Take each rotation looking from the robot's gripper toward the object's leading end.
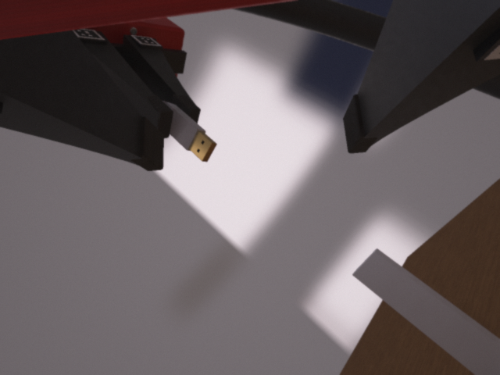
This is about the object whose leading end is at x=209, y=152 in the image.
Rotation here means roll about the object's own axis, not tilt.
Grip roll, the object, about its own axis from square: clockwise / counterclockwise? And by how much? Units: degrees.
counterclockwise, 19 deg
